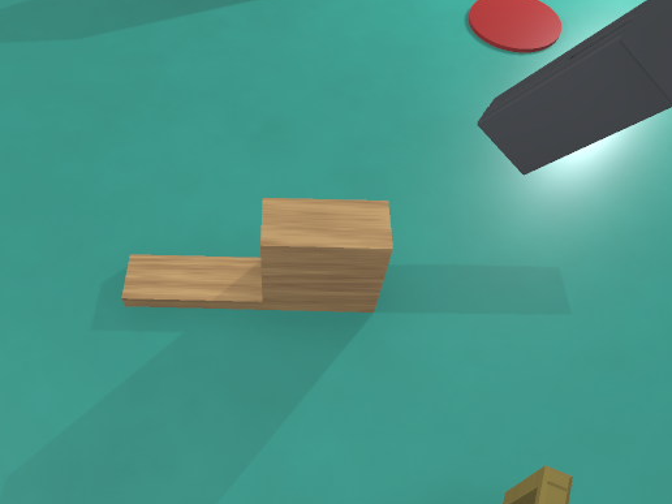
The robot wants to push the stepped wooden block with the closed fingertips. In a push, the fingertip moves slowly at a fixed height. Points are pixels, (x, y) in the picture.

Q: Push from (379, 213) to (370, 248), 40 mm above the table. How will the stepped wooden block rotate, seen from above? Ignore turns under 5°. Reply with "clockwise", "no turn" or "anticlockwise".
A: clockwise
